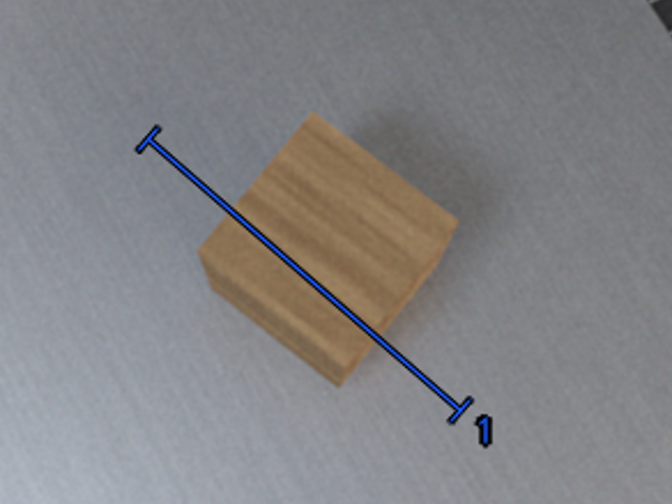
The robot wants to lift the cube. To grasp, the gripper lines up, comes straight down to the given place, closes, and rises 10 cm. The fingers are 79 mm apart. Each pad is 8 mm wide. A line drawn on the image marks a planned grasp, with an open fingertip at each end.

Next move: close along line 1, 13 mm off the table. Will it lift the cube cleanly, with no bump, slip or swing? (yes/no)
yes
